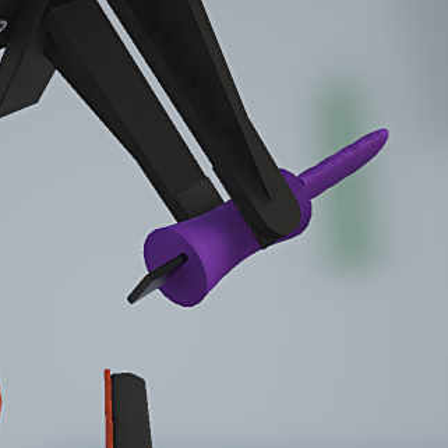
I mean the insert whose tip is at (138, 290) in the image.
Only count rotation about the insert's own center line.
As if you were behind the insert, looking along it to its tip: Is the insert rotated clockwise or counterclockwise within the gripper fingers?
Clockwise
